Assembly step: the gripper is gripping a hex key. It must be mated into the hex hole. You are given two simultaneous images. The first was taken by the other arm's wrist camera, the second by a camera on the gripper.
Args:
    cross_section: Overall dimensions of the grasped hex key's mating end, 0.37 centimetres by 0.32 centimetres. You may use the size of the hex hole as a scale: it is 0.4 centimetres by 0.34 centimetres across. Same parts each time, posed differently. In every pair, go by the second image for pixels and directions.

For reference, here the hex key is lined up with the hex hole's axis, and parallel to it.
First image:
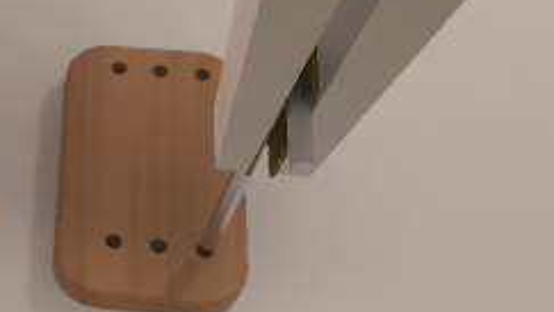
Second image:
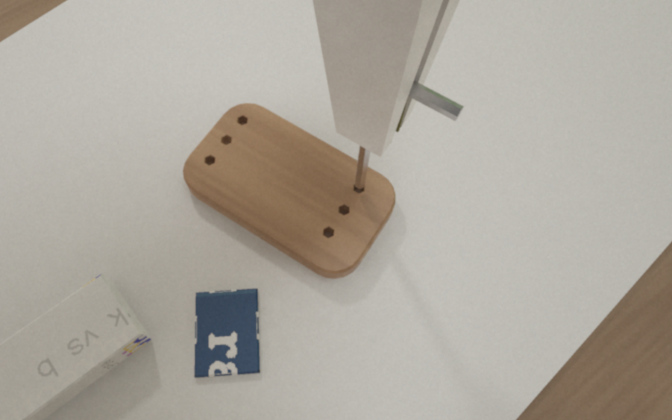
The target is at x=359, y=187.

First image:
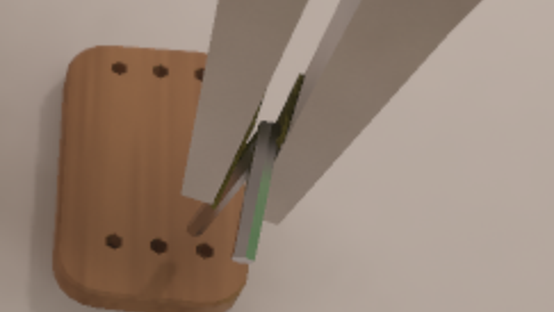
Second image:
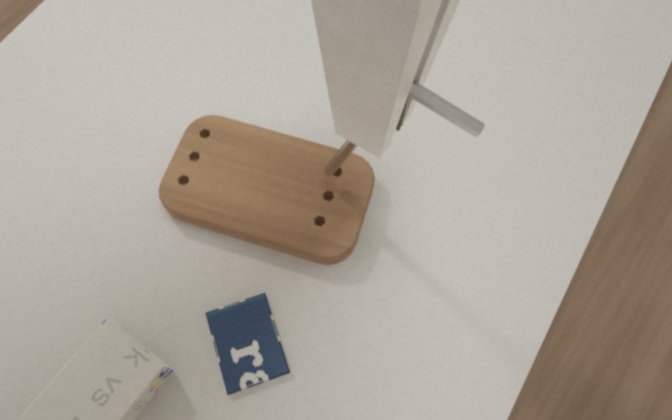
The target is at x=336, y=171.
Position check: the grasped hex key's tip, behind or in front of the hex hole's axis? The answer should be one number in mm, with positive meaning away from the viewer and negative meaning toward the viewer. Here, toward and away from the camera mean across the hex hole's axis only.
-3

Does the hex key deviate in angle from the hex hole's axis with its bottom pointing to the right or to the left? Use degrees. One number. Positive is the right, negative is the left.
-15

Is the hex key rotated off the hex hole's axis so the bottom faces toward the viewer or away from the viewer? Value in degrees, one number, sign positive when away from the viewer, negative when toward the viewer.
6

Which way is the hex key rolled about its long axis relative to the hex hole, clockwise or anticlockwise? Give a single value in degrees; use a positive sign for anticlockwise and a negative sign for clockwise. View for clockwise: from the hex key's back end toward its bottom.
-8

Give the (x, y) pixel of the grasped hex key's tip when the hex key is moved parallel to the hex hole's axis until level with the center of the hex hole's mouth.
x=328, y=177

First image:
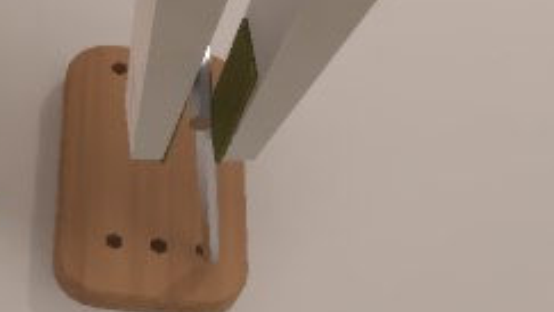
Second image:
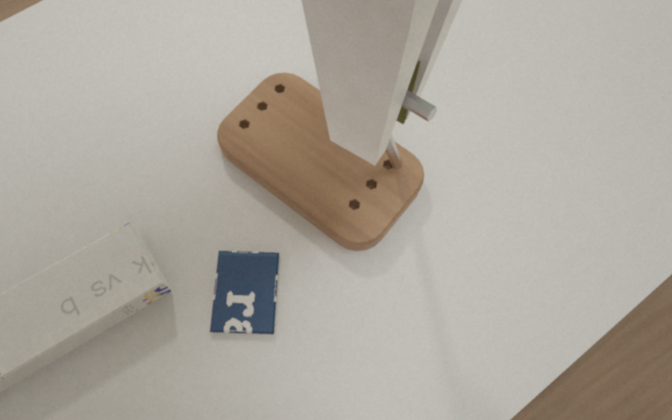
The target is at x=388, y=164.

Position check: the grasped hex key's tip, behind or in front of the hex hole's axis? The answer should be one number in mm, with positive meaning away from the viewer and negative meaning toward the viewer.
0

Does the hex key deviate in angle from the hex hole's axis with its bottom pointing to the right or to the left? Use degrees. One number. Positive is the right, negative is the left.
14

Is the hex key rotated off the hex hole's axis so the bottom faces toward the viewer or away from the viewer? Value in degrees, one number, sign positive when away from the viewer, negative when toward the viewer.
10

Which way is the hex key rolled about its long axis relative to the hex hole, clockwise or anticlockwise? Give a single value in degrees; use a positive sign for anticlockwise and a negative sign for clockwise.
-2

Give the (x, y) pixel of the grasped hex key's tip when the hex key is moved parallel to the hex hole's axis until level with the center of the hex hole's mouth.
x=397, y=167

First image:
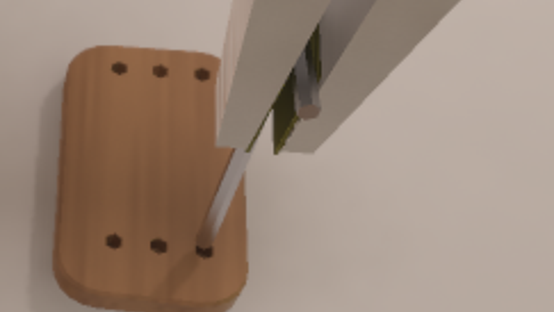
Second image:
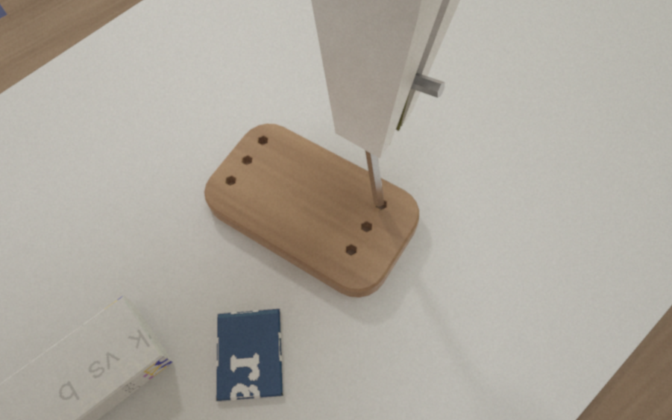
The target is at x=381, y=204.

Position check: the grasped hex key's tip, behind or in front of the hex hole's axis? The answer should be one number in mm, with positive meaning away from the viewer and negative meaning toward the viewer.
-1

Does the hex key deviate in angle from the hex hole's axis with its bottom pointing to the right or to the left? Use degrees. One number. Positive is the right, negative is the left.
7

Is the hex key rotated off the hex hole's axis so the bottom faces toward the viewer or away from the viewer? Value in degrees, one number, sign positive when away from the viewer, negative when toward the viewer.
-5

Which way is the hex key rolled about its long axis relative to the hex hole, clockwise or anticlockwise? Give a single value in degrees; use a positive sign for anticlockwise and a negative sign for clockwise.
0

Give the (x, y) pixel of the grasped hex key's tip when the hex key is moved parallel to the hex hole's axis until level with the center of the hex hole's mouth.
x=378, y=205
